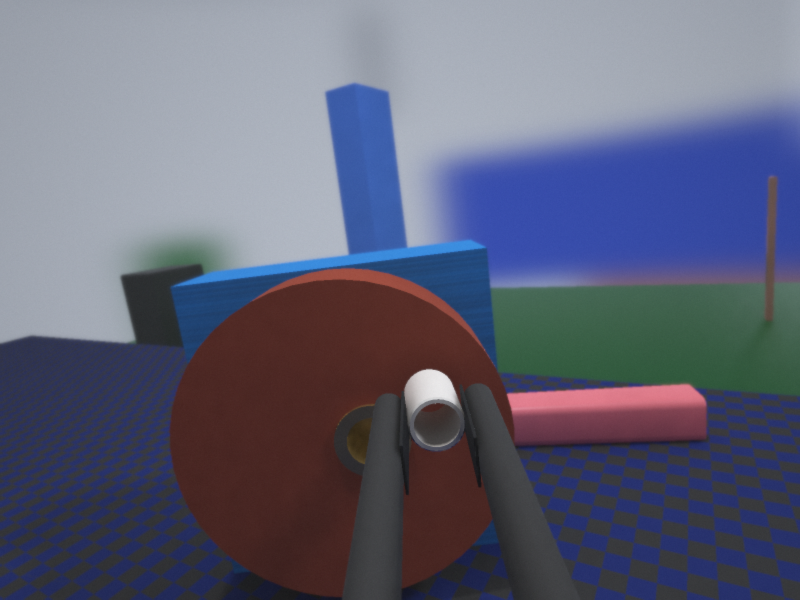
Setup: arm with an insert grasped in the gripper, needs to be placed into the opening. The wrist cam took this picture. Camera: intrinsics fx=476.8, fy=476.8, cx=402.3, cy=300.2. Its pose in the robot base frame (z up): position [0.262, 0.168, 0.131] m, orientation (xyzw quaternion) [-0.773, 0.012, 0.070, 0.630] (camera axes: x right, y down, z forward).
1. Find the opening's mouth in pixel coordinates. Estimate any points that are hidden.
(372, 442)

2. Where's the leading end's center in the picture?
(429, 393)

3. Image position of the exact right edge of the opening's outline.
(398, 441)

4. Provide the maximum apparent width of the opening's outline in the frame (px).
52 px

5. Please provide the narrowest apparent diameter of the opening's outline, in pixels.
47 px

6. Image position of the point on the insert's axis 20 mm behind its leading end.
(436, 423)

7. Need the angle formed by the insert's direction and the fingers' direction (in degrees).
3°

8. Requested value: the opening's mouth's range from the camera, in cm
15.3 cm

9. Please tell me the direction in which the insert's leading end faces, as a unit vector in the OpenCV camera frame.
[-0.04, -0.18, 0.98]

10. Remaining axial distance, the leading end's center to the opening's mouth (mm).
7 mm

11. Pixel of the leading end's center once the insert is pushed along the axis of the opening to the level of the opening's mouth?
(427, 384)

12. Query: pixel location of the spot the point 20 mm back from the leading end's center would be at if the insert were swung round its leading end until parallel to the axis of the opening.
(434, 424)

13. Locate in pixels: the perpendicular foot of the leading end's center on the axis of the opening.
(371, 453)

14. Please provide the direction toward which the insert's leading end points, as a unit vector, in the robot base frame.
[-0.11, 0.99, -0.01]

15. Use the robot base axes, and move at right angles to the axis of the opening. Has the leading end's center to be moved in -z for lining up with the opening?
Yes

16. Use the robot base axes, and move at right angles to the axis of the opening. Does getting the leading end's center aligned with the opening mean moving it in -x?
Yes

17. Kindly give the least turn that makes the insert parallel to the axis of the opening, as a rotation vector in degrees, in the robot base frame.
[1, 0, -2]

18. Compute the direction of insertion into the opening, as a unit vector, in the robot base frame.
[-0.08, 1.00, 0.00]

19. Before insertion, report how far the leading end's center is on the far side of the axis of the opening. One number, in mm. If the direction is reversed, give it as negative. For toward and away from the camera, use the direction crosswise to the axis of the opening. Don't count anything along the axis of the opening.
-19

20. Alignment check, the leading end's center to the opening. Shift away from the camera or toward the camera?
Away

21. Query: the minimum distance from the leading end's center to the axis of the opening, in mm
25 mm
